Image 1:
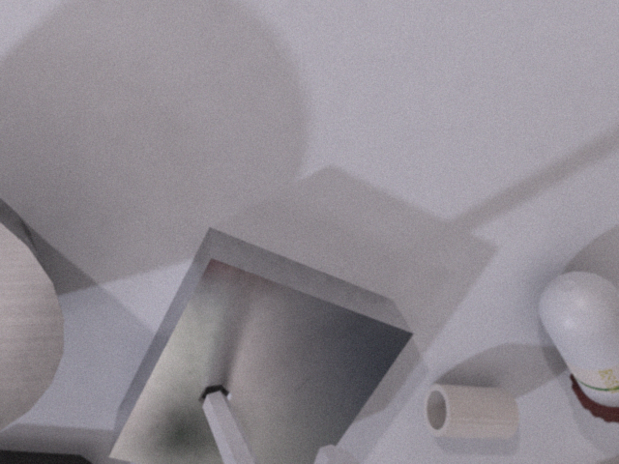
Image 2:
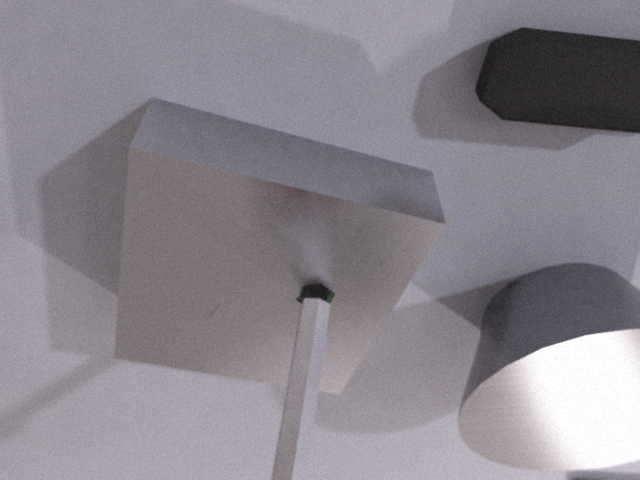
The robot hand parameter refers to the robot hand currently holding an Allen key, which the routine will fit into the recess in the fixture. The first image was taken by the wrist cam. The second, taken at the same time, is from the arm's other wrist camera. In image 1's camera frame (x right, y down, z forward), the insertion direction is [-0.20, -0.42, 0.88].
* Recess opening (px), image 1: (215, 397)
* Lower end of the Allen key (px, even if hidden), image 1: (215, 402)
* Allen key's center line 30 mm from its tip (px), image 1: (238, 455)
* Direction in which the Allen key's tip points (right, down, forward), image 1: [-0.38, -0.17, 0.91]
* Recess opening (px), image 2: (315, 296)
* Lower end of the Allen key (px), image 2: (315, 302)
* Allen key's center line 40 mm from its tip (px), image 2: (291, 463)
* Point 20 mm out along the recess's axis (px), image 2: (314, 359)
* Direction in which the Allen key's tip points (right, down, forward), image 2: [0.13, -0.85, 0.50]
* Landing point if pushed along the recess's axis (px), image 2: (315, 296)
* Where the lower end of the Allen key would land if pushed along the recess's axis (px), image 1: (214, 397)
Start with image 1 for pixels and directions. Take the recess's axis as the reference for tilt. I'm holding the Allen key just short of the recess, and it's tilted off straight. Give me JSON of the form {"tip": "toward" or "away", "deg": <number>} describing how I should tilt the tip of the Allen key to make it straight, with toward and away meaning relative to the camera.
{"tip": "toward", "deg": 15}
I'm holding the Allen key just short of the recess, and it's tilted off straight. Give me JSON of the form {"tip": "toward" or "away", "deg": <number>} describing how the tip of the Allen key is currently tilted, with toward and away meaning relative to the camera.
{"tip": "away", "deg": 15}
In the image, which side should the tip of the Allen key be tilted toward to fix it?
Right
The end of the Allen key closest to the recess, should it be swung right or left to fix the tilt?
It should be swung right.
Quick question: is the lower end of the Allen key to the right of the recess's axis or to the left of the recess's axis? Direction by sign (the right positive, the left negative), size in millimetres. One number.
-0.2
